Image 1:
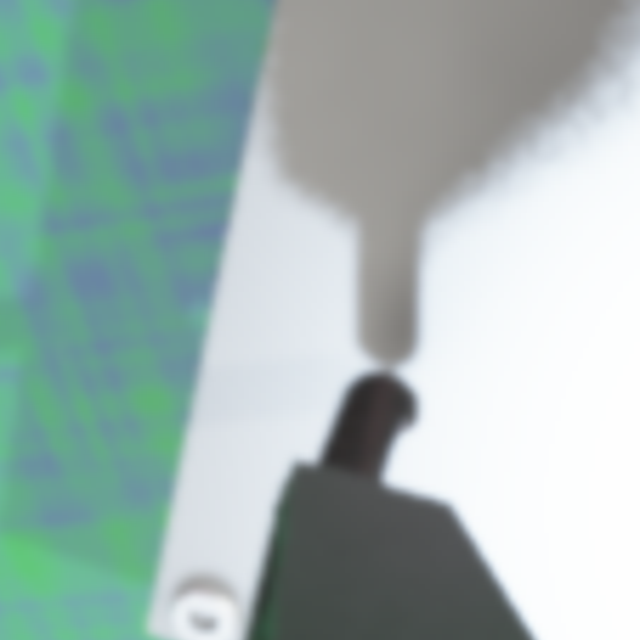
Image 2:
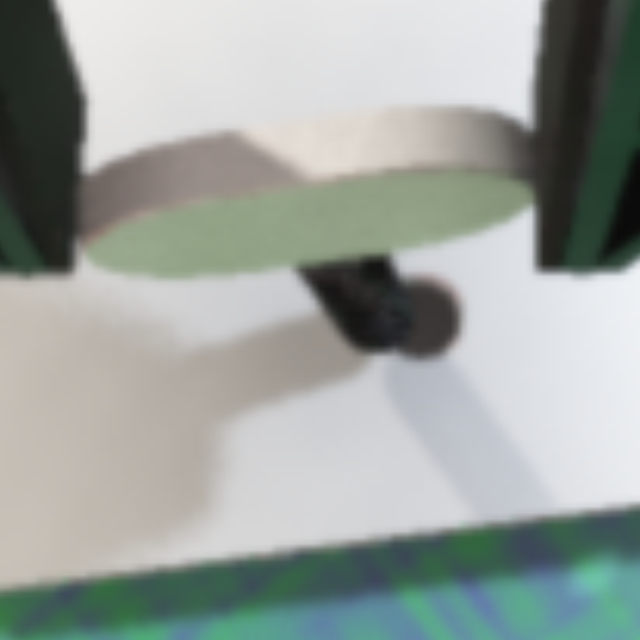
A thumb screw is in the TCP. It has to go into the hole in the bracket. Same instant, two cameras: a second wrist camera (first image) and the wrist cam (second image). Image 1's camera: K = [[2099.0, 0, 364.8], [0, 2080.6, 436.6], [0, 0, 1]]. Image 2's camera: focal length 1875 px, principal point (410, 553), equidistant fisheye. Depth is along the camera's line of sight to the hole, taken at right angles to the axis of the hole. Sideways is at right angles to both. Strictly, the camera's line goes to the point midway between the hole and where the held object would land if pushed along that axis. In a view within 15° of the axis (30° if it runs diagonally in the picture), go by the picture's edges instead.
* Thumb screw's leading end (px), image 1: (376, 400)
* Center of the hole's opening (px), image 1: (383, 404)
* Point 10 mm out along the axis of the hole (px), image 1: (354, 465)
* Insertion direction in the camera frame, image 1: [0.24, -0.53, 0.81]
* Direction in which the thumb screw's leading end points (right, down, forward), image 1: [0.17, -0.48, 0.86]
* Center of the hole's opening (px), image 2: (420, 317)
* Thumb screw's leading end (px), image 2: (377, 318)
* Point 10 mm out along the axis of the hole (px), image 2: (421, 299)
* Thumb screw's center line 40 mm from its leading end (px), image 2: (299, 187)
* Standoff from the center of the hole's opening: 4.6 mm
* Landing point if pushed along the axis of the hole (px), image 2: (378, 326)
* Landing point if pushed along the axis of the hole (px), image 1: (388, 373)
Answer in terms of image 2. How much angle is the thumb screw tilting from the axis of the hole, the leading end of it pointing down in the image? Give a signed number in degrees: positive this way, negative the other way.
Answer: +2.7
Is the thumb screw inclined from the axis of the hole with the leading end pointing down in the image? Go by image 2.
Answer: Yes
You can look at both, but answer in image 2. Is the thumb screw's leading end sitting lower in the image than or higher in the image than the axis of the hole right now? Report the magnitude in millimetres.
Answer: Lower, 0.7 mm
